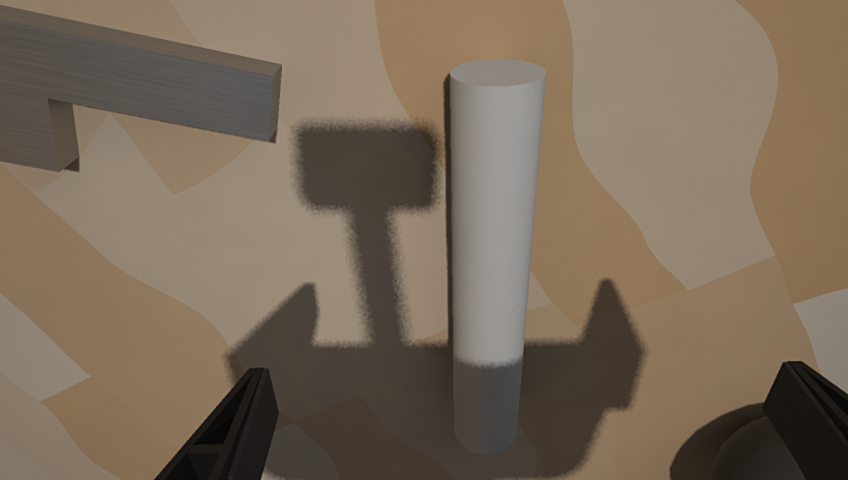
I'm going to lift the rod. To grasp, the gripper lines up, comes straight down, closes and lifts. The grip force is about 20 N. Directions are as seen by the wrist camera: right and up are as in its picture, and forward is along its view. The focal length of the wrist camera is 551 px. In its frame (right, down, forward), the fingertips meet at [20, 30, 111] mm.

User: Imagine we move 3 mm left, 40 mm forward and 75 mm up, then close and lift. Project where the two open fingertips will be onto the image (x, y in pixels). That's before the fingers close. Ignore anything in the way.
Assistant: [300, 77] and [667, 71]

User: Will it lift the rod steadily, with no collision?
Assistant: Yes.

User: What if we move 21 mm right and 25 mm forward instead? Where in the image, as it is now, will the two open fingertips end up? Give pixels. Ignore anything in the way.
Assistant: [385, 363] and [792, 358]

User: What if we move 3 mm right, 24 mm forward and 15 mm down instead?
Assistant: [312, 424] and [720, 420]

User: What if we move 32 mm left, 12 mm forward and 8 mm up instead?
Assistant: [144, 338] and [590, 332]

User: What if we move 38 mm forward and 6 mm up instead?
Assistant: [312, 330] and [682, 325]
